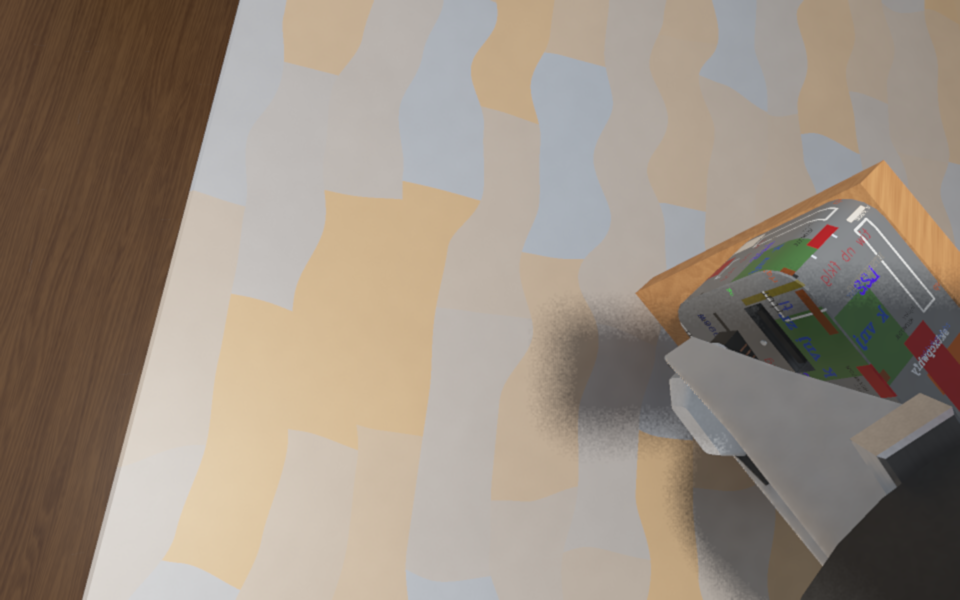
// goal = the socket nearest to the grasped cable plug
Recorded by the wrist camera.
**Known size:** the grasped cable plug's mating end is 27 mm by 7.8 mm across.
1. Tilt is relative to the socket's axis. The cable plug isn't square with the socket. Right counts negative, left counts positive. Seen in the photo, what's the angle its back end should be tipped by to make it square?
2.4°

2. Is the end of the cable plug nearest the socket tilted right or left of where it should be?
left

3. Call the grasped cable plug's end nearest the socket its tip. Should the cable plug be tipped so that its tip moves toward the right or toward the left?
Its tip should move toward the right.

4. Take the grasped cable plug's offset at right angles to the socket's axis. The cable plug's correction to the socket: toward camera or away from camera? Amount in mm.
Toward camera, 2.2 mm.

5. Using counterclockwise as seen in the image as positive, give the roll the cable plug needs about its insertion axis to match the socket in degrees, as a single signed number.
8.5

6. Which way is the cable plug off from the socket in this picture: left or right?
left
